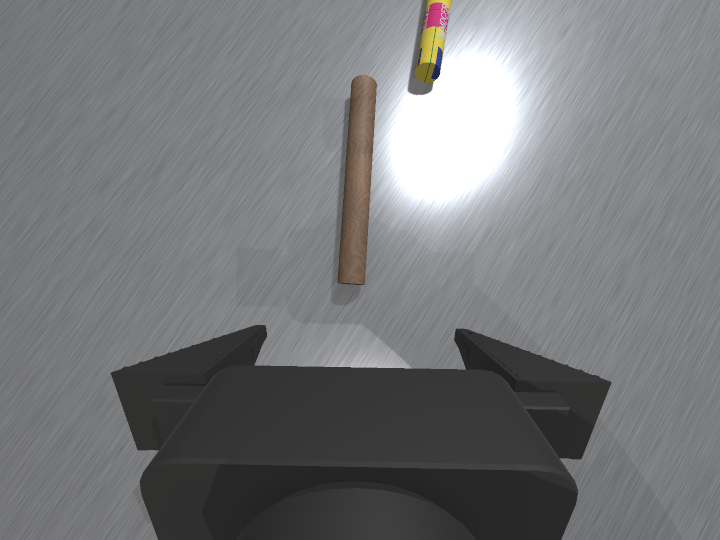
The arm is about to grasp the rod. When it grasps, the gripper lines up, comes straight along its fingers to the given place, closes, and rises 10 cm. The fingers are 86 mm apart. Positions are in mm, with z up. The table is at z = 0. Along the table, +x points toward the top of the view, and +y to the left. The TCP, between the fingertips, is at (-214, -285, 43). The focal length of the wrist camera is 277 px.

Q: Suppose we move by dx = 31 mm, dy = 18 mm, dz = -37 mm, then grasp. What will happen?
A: It's held firmly, and lifts cleanly.

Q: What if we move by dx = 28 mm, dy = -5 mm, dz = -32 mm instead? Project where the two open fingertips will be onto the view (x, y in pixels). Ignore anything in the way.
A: (295, 275) and (443, 277)

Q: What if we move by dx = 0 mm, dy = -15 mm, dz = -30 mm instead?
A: (310, 324) and (463, 327)

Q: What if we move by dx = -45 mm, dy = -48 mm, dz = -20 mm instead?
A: (370, 416) and (539, 419)
